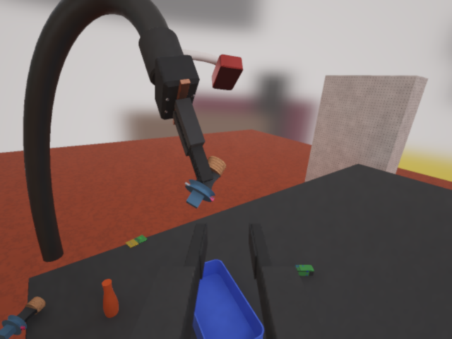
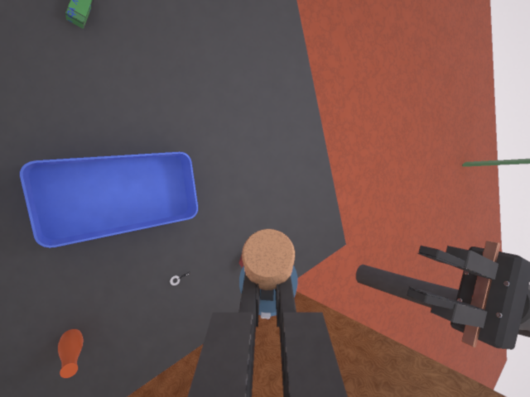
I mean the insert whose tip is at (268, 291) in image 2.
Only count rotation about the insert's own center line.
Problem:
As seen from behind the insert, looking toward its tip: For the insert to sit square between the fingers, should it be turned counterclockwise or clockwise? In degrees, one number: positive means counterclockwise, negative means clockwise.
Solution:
5
